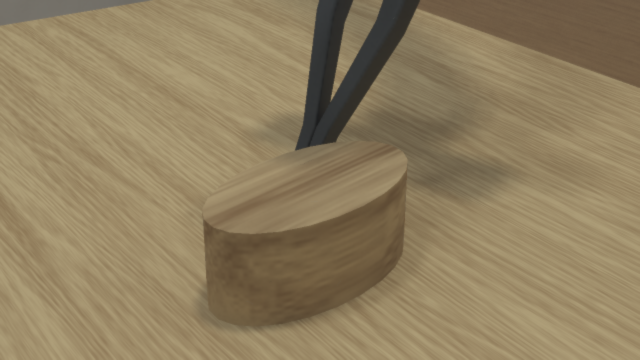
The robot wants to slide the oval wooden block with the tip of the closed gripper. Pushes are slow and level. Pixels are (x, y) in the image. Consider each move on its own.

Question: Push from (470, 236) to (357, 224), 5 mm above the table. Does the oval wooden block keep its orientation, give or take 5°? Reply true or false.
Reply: false

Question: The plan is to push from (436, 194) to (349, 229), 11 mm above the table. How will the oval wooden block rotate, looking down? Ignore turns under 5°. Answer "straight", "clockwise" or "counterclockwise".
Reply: straight

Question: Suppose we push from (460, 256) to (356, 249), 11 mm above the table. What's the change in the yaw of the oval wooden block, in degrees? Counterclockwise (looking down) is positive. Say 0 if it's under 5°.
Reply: 0
